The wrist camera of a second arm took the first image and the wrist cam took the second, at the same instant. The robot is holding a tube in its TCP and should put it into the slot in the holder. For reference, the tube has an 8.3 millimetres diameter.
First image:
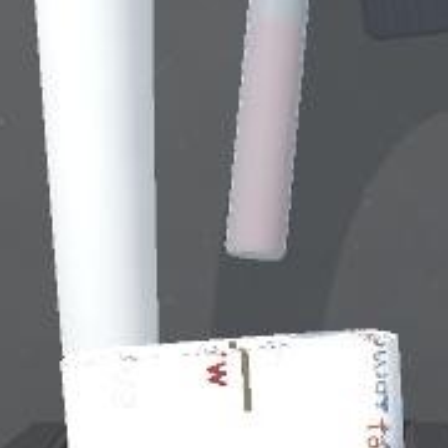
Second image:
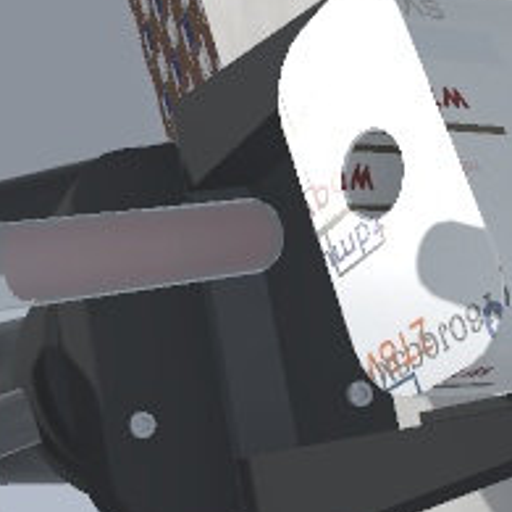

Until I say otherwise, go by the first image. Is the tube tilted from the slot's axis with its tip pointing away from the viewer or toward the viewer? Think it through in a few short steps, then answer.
If it were straight, the tube would be seen about 90° from end-on
It's seen about 97° from end-on
Its back end leans 97 - 90 = 7° away from the viewer, so its tip points toward the viewer
=> Toward
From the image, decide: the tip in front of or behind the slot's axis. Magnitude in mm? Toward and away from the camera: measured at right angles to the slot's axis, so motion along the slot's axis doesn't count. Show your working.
The first image: tip at (254, 255), slot at (224, 345)
The second image: tip at (258, 234), slot at (371, 174)
Let g be the gap along the axis, d the offset away from the first image's camera, and s the offset to the right in the first image
s ≈ 5.2 mm
In the first image it looks 12.2 mm out along the axis: 1.0 g + 0.09 d = 12.2
In the second image it looks 11.6 mm out along the axis: 0.76 g - 0.57 d - 0.3 s = 11.6
Solving: g = 12.7 mm, d = -6.1 mm
=> In front, 6.1 mm
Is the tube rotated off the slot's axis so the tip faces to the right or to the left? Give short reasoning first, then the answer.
Tip at (254, 255)
30 mm back along its center line: (274, 44)
If it were straight, that would be at (239, 34)
The difference has a component of 35.9 px to the right
At about 7.26 px/mm, that's 35.9 / 7.26 = 4.9 mm
Its back end leans asin(4.9 / 30) = 9° that way, so its tip points to the left
=> Left
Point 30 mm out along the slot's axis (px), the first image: (209, 137)
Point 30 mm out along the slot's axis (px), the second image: (140, 163)
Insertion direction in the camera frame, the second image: [0.91, 0.01, 0.41]
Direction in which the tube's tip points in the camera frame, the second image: [0.83, -0.10, 0.56]
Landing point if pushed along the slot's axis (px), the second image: (350, 236)
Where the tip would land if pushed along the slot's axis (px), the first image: (261, 346)
